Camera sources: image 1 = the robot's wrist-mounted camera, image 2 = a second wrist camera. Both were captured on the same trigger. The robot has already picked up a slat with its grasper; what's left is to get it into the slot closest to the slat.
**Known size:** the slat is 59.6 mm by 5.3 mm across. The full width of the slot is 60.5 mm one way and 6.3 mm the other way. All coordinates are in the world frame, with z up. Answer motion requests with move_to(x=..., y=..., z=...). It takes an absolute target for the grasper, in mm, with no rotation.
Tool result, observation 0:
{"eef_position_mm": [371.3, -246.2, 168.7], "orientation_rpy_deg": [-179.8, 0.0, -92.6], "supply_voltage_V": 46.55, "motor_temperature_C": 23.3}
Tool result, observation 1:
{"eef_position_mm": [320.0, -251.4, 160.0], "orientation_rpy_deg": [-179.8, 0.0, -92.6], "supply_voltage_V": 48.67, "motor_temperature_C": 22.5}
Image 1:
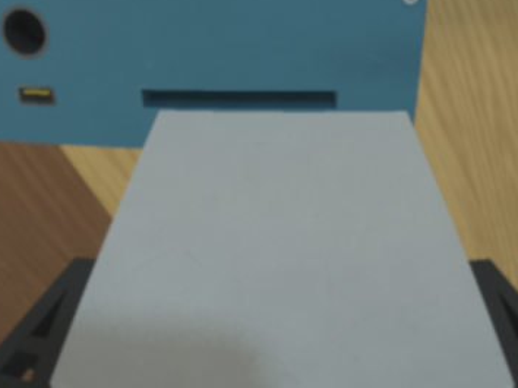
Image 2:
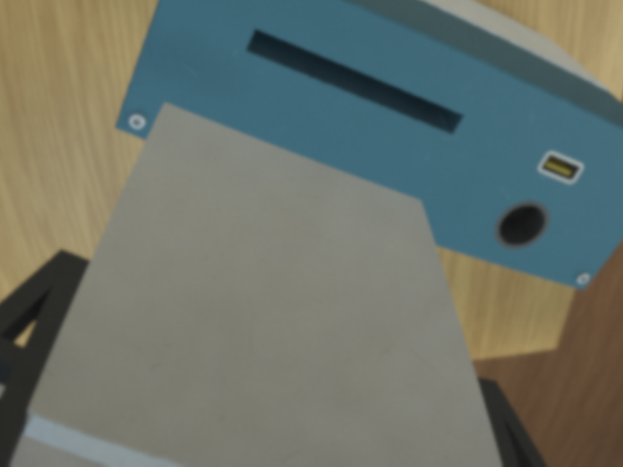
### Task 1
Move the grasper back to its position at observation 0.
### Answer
move_to(x=371.3, y=-246.2, z=168.7)

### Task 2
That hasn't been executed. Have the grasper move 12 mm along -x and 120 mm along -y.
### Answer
move_to(x=308.0, y=-371.4, z=160.0)

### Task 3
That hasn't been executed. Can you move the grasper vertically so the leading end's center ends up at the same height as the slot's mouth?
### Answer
move_to(x=320.0, y=-251.4, z=127.6)
